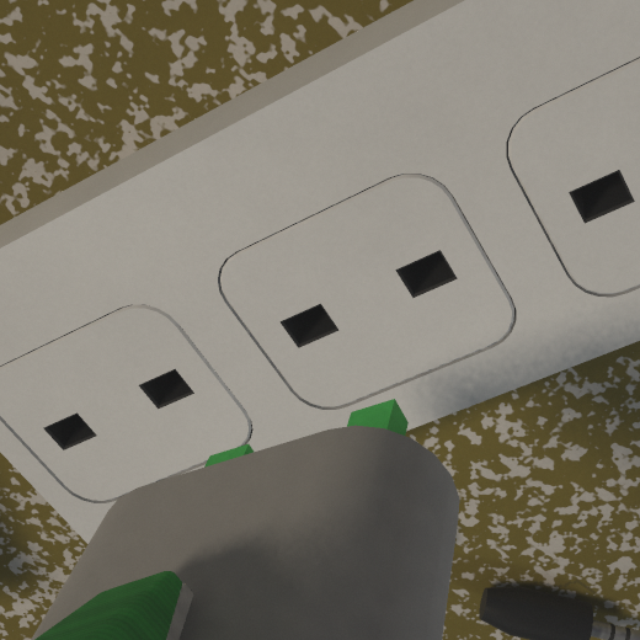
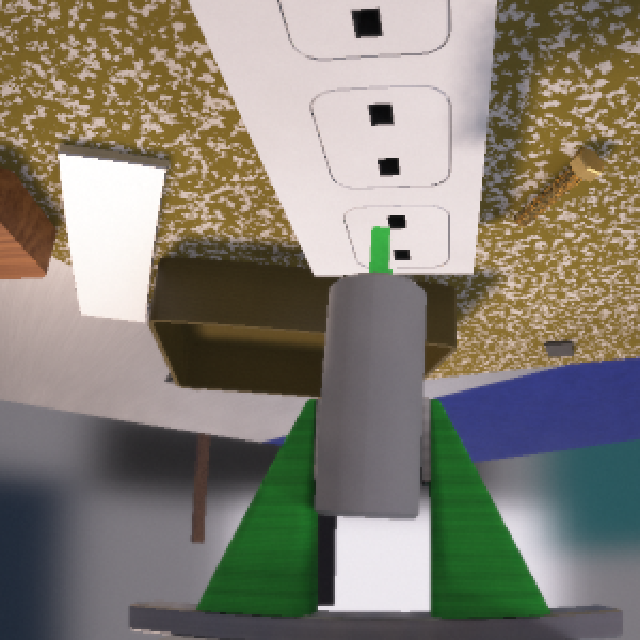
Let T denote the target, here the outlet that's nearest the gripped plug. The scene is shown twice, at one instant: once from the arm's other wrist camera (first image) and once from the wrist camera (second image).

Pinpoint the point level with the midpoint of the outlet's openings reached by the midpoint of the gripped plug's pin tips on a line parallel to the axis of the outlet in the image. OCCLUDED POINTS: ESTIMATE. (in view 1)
[344, 311]

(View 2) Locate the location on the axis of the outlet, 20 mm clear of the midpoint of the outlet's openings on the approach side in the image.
[382, 203]

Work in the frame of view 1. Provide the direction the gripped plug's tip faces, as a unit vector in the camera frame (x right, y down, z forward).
[0.12, -0.49, 0.86]

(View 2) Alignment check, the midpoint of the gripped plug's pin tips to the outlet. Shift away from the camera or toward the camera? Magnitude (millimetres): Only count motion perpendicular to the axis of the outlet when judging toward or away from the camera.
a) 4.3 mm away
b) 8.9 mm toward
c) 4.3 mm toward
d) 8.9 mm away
c

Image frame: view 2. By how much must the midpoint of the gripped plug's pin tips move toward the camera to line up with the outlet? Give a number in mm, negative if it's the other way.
+4.3

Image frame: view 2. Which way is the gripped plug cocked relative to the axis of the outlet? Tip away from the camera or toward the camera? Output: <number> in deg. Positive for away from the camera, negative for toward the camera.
-3

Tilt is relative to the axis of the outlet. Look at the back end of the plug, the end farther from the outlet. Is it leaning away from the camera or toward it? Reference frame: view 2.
Away

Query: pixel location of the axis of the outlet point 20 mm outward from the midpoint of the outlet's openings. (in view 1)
[348, 373]

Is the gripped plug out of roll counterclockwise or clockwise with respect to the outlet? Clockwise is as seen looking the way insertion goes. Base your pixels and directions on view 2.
Clockwise

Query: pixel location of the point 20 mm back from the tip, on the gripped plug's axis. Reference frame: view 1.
[265, 548]

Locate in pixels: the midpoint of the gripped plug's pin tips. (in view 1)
[307, 437]

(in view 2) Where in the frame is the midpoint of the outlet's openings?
[385, 142]

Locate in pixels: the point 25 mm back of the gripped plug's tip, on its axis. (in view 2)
[378, 352]

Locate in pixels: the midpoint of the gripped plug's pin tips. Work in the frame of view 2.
[383, 253]

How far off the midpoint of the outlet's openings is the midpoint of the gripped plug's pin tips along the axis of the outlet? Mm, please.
31.8 mm

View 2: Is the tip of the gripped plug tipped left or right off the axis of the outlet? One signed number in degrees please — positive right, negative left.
+1

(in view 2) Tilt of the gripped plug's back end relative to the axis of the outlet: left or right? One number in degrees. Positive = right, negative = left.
-1

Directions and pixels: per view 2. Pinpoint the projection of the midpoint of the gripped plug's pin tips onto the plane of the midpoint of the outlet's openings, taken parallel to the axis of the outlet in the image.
[387, 152]

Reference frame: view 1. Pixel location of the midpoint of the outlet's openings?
[366, 300]

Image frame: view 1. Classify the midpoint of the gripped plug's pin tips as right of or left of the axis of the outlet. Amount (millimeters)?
Left, 3.1 mm

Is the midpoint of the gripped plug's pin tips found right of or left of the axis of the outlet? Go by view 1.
Left

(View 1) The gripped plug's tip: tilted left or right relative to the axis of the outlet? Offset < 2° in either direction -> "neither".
Right
